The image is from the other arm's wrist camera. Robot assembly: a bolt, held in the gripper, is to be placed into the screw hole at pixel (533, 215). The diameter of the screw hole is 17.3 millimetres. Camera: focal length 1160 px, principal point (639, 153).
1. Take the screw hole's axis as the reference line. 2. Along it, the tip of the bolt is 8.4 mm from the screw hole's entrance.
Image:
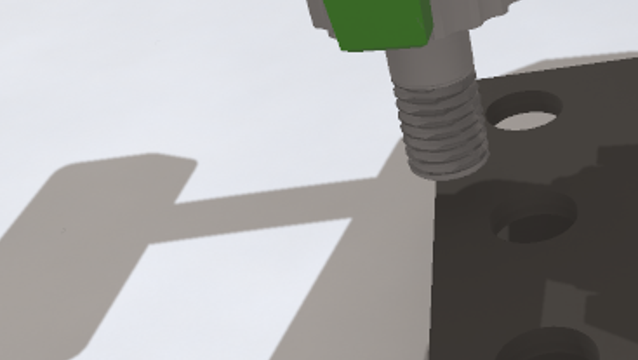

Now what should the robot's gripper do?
Move the bolt 14 mm right and 12 mm closer to the camera. Then guide it straight in.

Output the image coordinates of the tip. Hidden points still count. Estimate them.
(449, 160)

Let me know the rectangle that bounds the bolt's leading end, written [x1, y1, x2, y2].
[412, 141, 486, 180]

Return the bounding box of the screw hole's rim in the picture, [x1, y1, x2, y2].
[488, 190, 578, 243]

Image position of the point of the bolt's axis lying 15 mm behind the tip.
(436, 92)

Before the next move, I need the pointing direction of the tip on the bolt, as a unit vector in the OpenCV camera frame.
[0.08, 0.86, 0.51]

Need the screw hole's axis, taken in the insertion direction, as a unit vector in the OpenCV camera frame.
[0.09, 0.84, 0.53]

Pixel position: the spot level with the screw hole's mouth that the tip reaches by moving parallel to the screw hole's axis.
(457, 196)
